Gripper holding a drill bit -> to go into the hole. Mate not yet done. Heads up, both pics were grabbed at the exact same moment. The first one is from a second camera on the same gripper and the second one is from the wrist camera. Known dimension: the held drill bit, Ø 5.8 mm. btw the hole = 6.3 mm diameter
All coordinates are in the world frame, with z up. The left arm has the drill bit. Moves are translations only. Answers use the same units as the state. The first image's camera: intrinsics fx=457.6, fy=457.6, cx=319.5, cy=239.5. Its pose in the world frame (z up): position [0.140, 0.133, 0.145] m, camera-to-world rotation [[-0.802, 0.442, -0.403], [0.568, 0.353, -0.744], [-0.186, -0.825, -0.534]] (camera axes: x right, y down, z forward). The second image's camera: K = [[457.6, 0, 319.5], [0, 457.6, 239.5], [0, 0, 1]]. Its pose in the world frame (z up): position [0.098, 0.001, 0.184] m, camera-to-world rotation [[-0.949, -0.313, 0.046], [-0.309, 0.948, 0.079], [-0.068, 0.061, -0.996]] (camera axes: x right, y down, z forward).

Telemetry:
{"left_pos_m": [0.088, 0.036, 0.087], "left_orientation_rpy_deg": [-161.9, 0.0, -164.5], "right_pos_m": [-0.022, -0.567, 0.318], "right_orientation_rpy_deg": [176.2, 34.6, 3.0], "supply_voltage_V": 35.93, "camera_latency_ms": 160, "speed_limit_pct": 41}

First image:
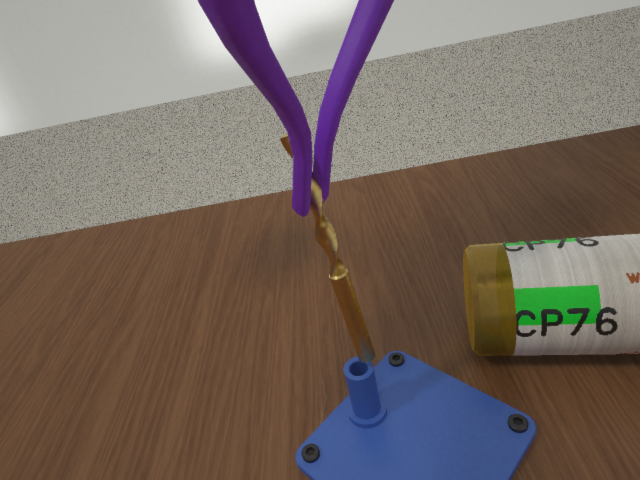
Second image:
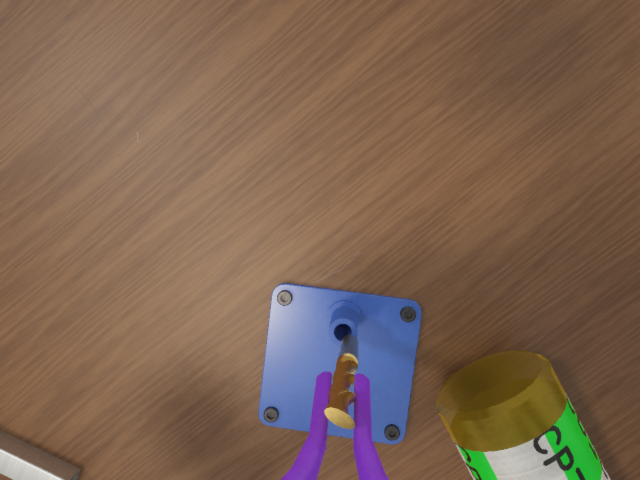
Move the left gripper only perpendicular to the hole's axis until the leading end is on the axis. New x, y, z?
[0.091, 0.034, 0.087]
